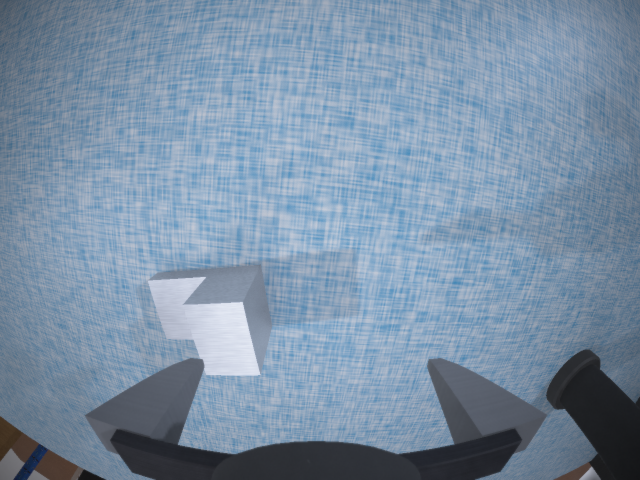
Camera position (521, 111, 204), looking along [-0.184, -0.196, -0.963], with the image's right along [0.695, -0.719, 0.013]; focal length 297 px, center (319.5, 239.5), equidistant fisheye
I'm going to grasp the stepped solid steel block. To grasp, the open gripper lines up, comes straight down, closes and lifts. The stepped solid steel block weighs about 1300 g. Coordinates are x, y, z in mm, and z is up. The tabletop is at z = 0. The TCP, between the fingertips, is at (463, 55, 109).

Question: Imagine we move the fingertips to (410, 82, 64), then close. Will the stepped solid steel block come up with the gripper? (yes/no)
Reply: no

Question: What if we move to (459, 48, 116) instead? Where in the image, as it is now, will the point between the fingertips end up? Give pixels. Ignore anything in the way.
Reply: (323, 394)

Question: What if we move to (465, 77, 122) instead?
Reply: (275, 357)

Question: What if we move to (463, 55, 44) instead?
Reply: (315, 298)

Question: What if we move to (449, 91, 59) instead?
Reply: (250, 285)

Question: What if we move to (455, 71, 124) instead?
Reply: (269, 383)

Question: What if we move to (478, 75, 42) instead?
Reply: (309, 259)

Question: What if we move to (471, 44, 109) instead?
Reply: (349, 371)

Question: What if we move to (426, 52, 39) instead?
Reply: (280, 333)
